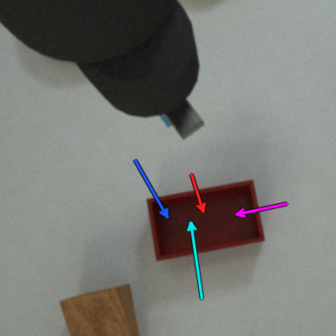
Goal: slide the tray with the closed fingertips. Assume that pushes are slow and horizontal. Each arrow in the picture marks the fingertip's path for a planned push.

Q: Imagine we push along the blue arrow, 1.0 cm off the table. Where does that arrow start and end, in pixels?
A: From (135, 160) to (167, 216)

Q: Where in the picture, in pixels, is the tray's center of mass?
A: (207, 221)

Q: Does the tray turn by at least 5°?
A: Yes.
